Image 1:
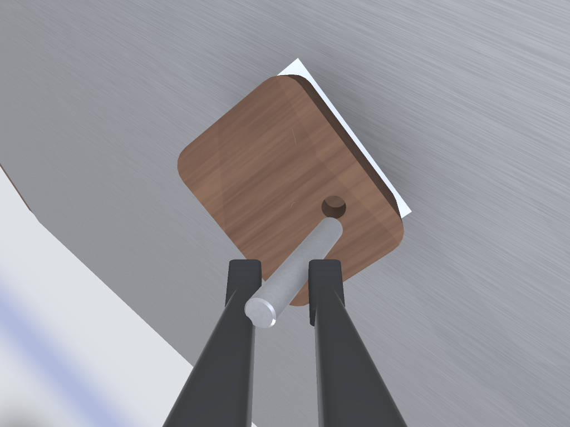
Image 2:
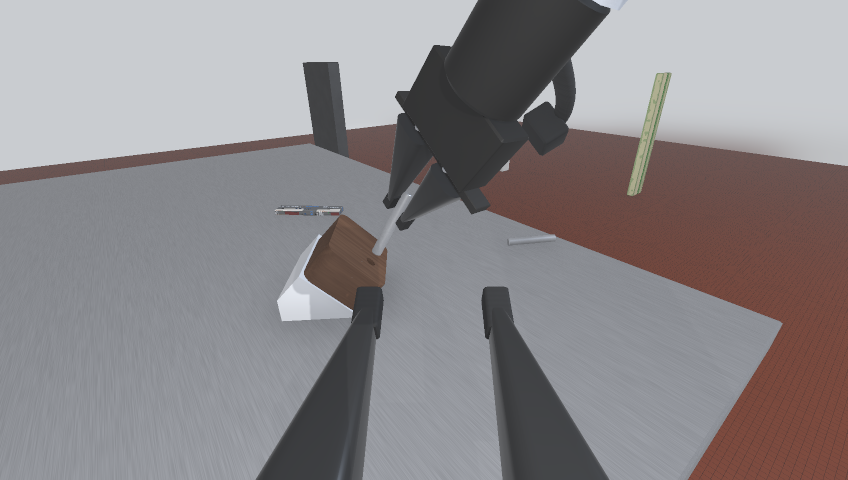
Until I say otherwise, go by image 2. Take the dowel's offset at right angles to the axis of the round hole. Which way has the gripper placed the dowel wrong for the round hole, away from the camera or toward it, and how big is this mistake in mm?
Toward the camera, 4 mm.
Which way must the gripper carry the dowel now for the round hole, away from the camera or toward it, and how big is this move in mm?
Away from the camera, 4 mm.
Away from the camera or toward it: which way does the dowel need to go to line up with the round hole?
away
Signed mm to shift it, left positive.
-2 mm
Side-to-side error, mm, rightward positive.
-2 mm
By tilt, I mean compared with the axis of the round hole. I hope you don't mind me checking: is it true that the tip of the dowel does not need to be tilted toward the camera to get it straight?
Yes
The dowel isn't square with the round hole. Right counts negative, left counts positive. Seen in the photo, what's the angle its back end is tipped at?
14°
